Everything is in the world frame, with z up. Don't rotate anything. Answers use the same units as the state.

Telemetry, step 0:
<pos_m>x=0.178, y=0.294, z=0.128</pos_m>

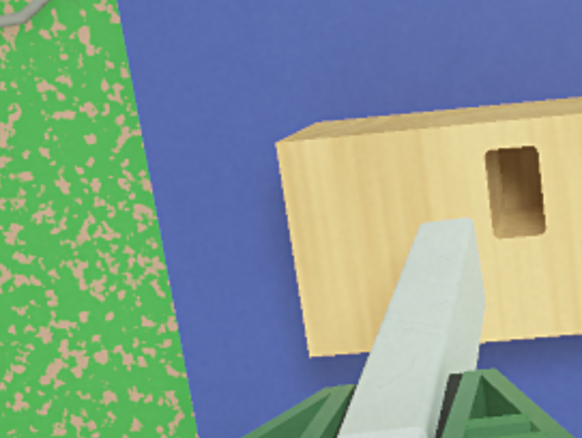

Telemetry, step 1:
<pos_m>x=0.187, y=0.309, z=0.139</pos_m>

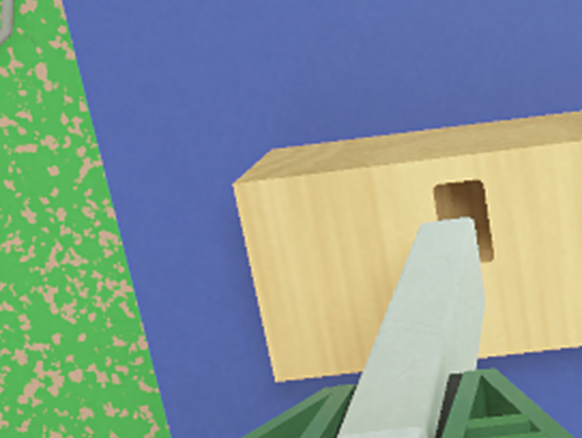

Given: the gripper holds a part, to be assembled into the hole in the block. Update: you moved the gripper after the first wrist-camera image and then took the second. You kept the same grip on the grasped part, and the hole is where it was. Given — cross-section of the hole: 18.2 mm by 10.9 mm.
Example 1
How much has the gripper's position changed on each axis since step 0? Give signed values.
x=0.009, y=0.015, z=0.011

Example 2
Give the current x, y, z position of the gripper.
x=0.187, y=0.309, z=0.139

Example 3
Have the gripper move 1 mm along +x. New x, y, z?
x=0.188, y=0.309, z=0.139
